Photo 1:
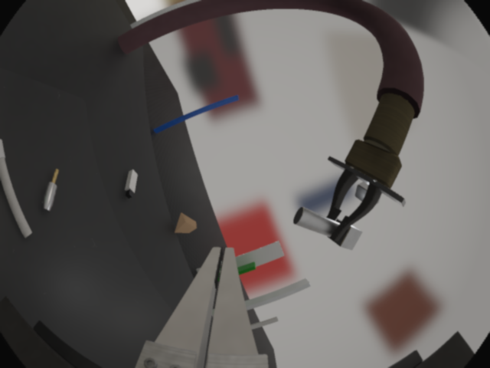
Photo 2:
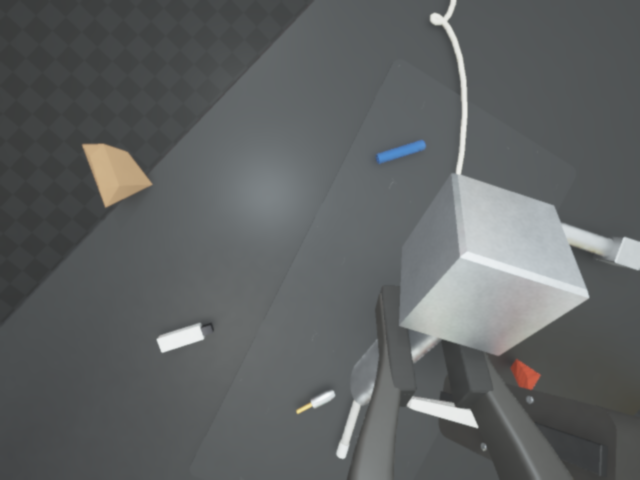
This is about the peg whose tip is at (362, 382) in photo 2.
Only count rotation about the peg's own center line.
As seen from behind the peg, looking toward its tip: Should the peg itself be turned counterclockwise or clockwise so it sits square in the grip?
Counterclockwise
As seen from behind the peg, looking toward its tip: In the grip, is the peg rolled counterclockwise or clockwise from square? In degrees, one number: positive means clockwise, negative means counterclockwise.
+9
